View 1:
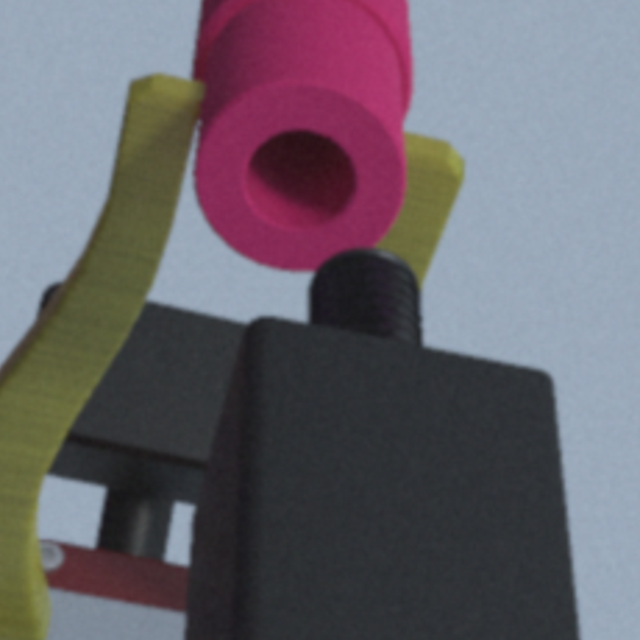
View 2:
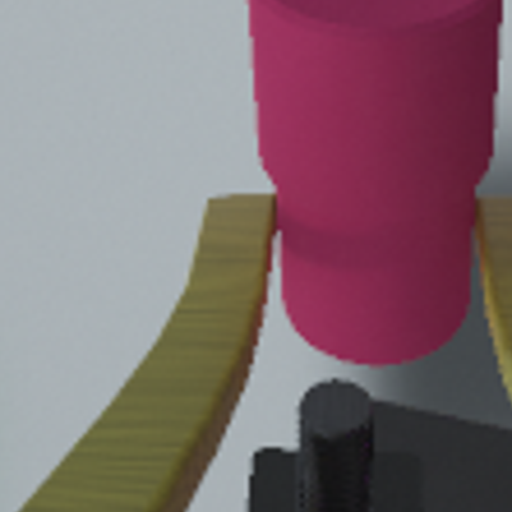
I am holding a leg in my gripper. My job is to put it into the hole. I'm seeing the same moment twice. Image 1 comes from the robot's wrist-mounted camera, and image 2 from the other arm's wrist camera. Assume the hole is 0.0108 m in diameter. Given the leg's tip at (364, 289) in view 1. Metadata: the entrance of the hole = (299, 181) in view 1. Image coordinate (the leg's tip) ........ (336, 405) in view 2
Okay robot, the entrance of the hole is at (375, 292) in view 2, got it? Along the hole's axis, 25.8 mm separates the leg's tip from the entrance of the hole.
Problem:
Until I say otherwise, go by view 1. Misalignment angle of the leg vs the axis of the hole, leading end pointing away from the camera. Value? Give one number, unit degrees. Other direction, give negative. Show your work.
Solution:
If it were straight, the leg would be seen about 31° from end-on
It's seen about 39° from end-on
Its rear end leans 39 - 31 = 8° farther from the camera, so its leading end points closer to the camera
Final answer: -8

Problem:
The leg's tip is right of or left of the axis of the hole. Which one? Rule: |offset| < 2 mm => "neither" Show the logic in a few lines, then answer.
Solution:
Leading end at (364, 289), hole at (299, 181)
Gap along the axis ≈ 25.8 mm
Pushed straight in, it lands at (360, 151)
Its miss has a component of 60.9 px right
Scale that way ≈ 10.14 px/mm
Offset = 60.9 / 10.14 = 6.0 mm
Final answer: right

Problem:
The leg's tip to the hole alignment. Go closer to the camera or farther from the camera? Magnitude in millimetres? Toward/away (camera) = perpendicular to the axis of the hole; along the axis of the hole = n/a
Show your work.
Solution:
View 1: leading end at (364, 289), hole at (299, 181)
View 2: leading end at (336, 405), hole at (375, 292)
Let g be the gap along the axis, d the offset away from view 1's camera, and s the offset to the right in view 1
s ≈ 6.0 mm
In view 1 it looks 9.0 mm out along the axis: 0.47 g + 0.88 d - 0.03 s = 9.0
In view 2 it looks 14.0 mm out along the axis: 0.68 g + 0.72 d - 0.18 s = 14.0
Solving: g = 25.6 mm, d = -3.3 mm
Final answer: 3.3 mm farther
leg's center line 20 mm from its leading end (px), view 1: (366, 448)
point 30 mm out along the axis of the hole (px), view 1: (294, 348)
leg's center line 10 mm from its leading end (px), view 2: (335, 461)
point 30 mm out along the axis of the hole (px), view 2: (376, 457)
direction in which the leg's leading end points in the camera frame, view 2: [0.01, -0.90, -0.45]
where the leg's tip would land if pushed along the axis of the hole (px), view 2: (332, 261)

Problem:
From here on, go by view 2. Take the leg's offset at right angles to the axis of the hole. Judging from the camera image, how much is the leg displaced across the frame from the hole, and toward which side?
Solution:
4.9 mm toward the left
